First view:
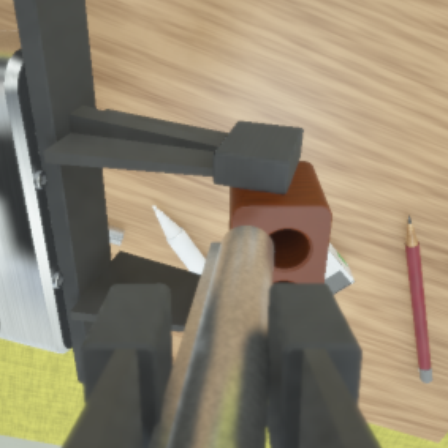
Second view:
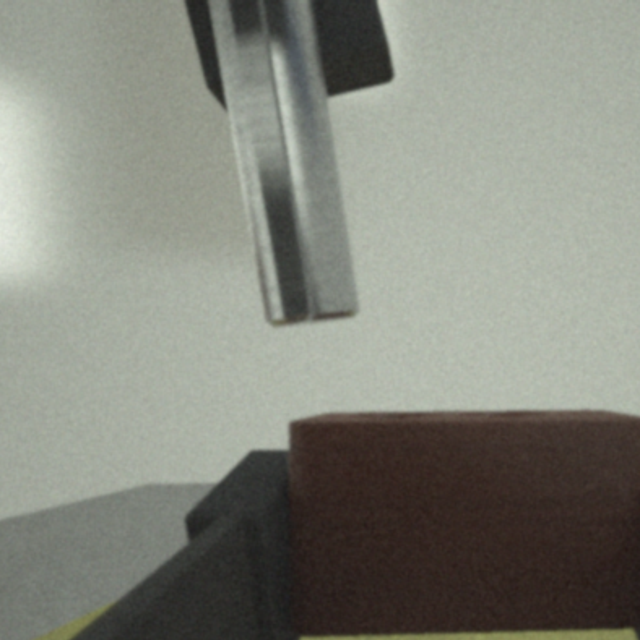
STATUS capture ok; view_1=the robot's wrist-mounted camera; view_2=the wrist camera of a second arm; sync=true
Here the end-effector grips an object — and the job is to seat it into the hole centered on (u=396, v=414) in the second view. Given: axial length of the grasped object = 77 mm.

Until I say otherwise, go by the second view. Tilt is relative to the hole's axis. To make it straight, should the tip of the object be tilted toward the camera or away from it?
The tip should be tilted 6° toward the camera.
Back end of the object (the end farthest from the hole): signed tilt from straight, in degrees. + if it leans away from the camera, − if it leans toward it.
-6°
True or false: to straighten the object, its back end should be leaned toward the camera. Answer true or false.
false
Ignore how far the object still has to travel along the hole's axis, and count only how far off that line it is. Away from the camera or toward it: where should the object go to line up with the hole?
Away from it
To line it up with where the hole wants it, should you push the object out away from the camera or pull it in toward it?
Push out
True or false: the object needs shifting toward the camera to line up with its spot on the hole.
False
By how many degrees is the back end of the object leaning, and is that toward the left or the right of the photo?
8°, toward the left.
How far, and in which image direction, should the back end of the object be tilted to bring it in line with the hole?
8° to the right
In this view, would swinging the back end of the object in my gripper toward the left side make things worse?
Yes
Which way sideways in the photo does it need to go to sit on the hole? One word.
right
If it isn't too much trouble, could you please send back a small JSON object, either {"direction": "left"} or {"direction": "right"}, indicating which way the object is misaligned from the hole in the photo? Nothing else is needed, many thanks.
{"direction": "left"}
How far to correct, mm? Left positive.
-10.3 mm
